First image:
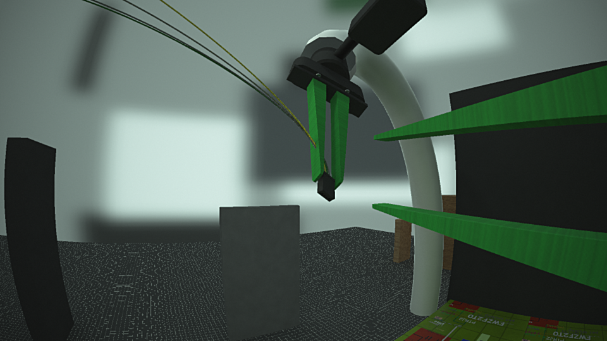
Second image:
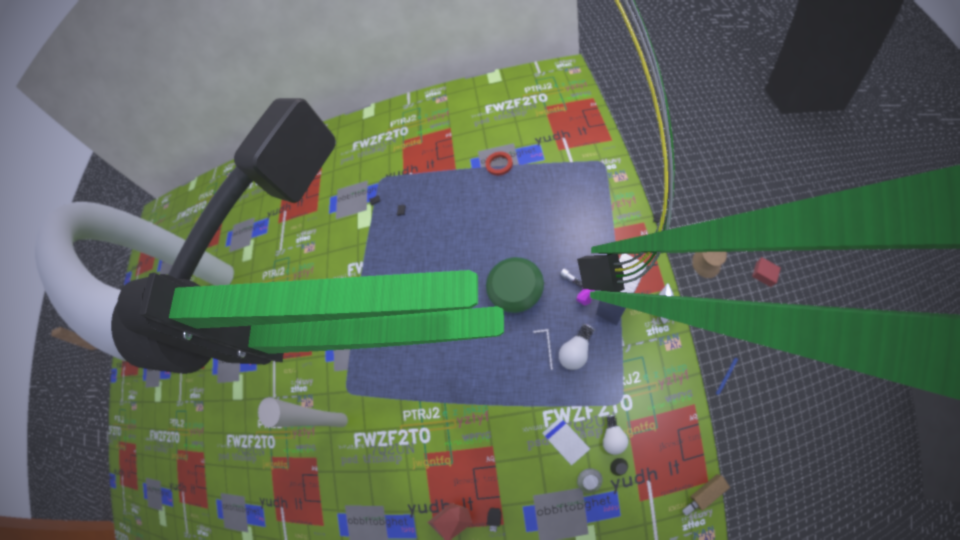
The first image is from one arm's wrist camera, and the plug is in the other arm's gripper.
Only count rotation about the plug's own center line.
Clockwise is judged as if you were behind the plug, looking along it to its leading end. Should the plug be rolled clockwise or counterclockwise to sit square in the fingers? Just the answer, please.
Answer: Clockwise
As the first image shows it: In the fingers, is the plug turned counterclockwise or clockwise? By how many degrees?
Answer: Clockwise, 17°
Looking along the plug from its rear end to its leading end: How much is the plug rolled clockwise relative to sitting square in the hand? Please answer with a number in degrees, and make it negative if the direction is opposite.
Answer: -17
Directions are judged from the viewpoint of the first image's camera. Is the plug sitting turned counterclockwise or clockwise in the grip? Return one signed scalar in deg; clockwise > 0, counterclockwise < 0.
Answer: 17
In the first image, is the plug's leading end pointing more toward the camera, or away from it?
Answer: Toward
